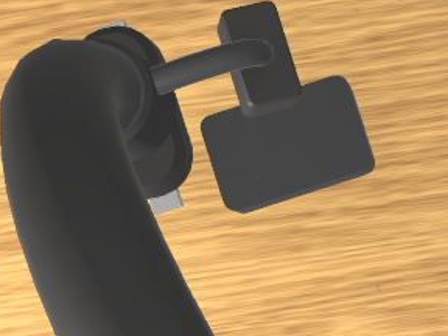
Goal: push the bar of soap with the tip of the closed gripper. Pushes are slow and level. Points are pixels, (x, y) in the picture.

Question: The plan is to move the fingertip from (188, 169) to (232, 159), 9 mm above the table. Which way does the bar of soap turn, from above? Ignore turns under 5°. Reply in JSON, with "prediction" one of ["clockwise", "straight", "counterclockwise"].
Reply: {"prediction": "straight"}
